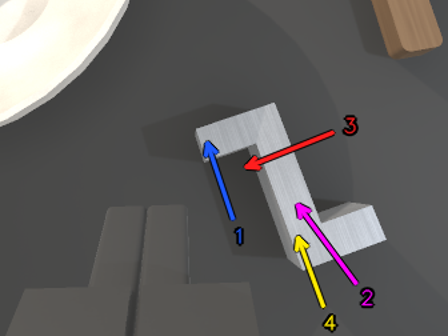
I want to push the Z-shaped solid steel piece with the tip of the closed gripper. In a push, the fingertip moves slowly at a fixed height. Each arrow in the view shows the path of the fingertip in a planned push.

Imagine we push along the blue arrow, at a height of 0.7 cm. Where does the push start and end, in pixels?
From (232, 218) to (207, 143)

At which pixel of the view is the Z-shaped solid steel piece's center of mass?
(281, 182)

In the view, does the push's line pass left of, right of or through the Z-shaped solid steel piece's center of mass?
Left of it

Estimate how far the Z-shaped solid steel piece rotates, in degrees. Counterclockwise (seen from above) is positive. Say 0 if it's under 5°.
-17
